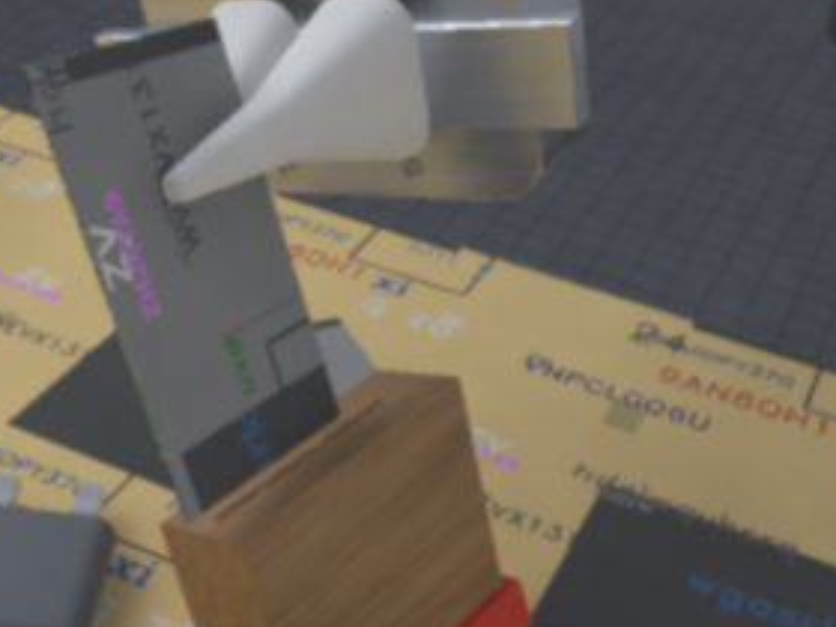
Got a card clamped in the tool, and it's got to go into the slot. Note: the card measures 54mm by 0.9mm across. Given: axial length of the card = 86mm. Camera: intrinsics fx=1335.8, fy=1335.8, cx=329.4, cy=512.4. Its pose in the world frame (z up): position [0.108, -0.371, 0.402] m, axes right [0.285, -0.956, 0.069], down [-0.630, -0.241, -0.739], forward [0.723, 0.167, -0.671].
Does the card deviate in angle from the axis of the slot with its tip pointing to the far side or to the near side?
near side

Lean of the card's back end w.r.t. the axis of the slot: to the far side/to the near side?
far side

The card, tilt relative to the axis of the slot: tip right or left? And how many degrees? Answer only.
right, 3°

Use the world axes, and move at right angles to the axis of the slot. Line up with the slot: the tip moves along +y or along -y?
-y

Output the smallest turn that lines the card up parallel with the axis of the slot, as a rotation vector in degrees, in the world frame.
[6, -6, 1]

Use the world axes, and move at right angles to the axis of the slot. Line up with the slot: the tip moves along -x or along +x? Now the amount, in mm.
+x, 11 mm

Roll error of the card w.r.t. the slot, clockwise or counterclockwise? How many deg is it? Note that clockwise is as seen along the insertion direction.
counterclockwise, 8°

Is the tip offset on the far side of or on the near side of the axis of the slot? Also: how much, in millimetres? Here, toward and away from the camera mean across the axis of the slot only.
near side, 8 mm

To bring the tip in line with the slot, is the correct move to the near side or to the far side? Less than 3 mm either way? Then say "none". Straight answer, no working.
far side

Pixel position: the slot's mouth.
(305, 454)

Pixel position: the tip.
(269, 466)

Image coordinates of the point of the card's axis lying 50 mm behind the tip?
(189, 229)

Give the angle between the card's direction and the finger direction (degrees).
81°

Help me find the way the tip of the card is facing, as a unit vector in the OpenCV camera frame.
[0.29, 0.90, 0.32]

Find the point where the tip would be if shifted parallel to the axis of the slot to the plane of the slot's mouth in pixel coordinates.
(273, 480)
